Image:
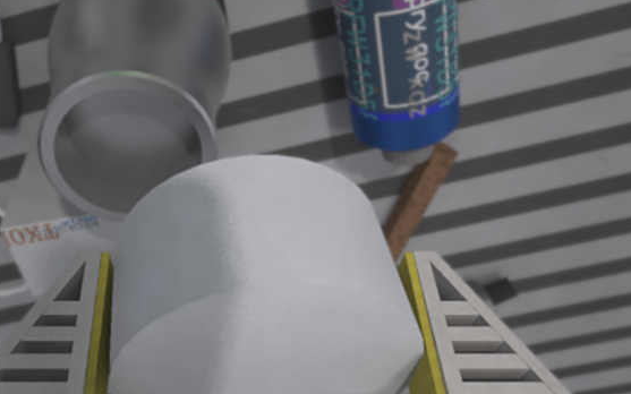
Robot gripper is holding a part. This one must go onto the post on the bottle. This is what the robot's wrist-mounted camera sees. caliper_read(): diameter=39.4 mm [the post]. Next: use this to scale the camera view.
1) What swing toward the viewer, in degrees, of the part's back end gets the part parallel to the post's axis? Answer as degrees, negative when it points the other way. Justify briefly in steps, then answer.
If it were straight, the part would be seen about 42° from end-on
It's seen about 50° from end-on
Its back end leans 50 - 42 = 8° away from the viewer, so its leading end points toward the viewer
Final answer: 8
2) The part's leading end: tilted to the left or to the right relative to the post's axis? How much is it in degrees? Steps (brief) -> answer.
Leading end at (246, 253)
20 mm back along its center line: (263, 359)
If it were straight, that would be at (258, 348)
The difference has a component of 6.7 px to the right
At about 7.0 px/mm, that's 6.7 / 7.0 = 1.0 mm
Its back end leans asin(1.0 / 20) = 3° that way, so its leading end points to the left
Final answer: 3 degrees left
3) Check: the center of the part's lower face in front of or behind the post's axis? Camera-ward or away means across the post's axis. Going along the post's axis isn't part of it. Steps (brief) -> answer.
Leading end at (246, 253), post at (128, 155)
Gap along the axis ≈ 37.7 mm
Pushed straight on, it lands at (231, 137)
Its miss has a component of 18.9 px toward the viewer
Scale that way ≈ 3.92 px/mm
Offset = 18.9 / 3.92 = 4.8 mm
Final answer: In front
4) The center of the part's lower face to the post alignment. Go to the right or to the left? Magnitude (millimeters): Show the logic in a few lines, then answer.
Leading end at (246, 253), post at (128, 155)
Gap along the axis ≈ 37.7 mm
Pushed straight on, it lands at (231, 137)
Its miss has a component of 103.0 px to the right
Scale that way ≈ 4.6 px/mm
Offset = 103.0 / 4.6 = 22.4 mm
Final answer: 22.4 mm left
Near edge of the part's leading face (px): (259, 153)
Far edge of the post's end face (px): (132, 222)
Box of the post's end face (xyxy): [40, 76, 214, 222]
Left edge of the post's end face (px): (41, 154)
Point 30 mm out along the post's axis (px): (117, 245)
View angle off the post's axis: 33 degrees
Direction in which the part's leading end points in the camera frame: [-0.08, -0.70, 0.71]
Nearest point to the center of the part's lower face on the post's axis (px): (113, 275)
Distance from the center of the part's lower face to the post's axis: 22.9 mm
